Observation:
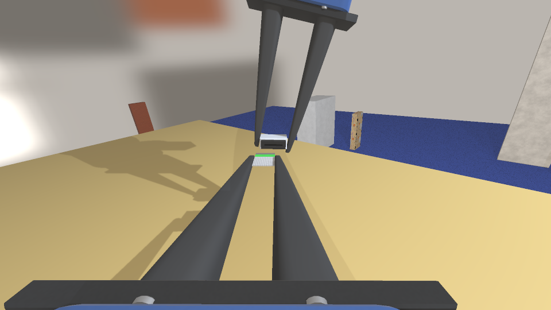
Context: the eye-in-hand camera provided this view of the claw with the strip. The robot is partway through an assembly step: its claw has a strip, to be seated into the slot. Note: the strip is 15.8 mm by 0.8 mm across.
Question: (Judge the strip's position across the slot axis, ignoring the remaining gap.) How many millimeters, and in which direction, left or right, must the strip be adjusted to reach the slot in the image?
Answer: 6 mm, right
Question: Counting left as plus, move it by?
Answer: -6 mm
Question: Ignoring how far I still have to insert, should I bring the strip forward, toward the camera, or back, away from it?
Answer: I should bring it forward.
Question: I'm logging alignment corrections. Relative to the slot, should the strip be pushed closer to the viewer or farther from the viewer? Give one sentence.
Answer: It should be pushed closer to the viewer.
